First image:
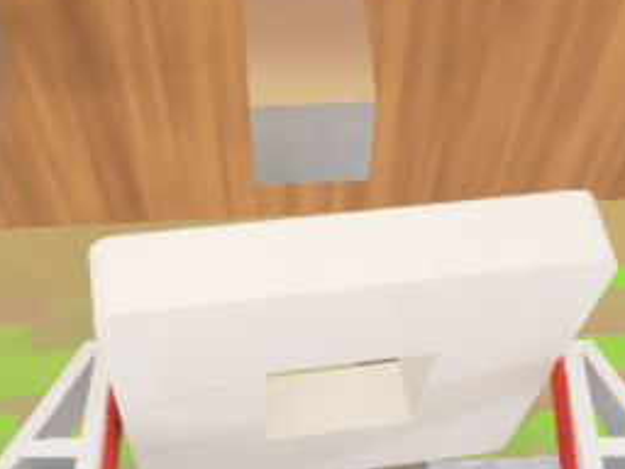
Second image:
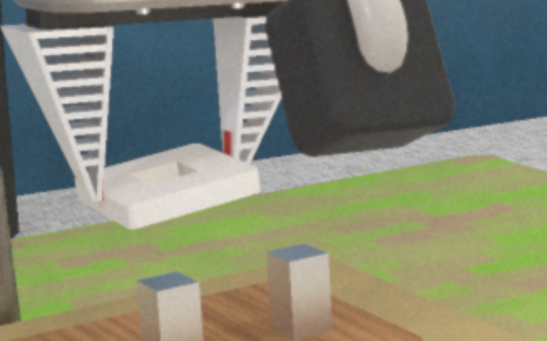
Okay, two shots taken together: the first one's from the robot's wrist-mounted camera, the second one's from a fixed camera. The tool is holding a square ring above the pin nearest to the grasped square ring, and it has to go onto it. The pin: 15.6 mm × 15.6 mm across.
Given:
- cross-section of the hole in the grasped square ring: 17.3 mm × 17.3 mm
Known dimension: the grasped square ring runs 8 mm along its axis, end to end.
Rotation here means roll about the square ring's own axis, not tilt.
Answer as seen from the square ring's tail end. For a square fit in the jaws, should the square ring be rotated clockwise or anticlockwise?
Anticlockwise

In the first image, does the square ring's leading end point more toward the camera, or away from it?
Away
